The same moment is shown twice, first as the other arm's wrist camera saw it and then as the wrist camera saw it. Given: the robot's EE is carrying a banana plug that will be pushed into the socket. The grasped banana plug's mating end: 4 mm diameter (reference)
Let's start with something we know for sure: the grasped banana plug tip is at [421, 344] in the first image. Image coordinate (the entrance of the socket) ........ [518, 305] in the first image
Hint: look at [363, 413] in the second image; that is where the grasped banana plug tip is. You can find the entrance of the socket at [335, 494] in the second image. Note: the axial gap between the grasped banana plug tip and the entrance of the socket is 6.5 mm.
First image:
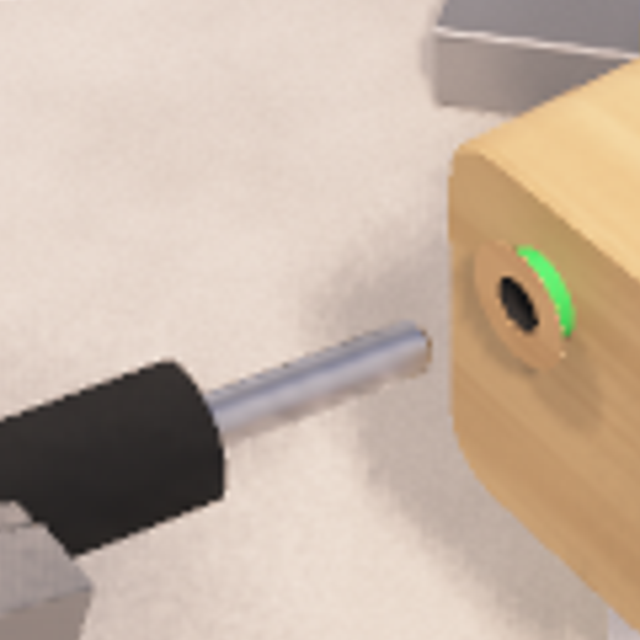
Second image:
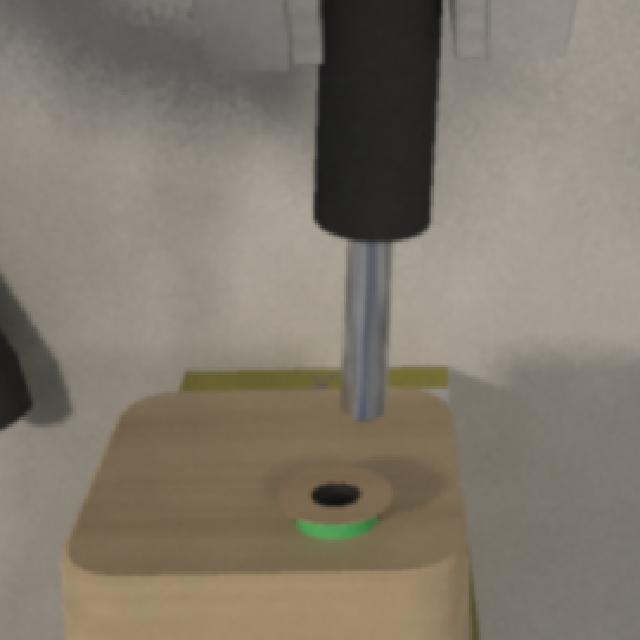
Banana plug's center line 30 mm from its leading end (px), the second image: [378, 80]
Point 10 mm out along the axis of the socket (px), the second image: [332, 382]

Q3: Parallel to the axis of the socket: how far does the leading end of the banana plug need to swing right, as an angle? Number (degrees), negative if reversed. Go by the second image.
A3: 4
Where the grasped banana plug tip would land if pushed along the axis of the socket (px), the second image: [365, 484]

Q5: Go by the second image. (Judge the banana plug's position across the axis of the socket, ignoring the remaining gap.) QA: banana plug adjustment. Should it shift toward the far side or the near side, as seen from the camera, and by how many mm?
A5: Near side, 2 mm

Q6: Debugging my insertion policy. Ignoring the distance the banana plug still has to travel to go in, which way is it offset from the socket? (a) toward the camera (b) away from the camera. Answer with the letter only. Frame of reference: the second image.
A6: b

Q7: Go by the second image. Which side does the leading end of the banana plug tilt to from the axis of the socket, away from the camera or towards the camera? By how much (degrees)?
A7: Away, 6°

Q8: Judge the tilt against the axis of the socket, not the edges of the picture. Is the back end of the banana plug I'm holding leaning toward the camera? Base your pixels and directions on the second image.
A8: Yes.
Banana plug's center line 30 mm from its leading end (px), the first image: [24, 493]
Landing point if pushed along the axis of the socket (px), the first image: [495, 304]

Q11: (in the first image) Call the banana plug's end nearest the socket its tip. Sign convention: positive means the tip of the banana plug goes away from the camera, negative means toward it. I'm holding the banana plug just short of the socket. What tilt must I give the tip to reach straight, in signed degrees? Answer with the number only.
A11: -2

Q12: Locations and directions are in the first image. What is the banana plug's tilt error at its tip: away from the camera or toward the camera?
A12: The tip is off by 2° away from the camera.
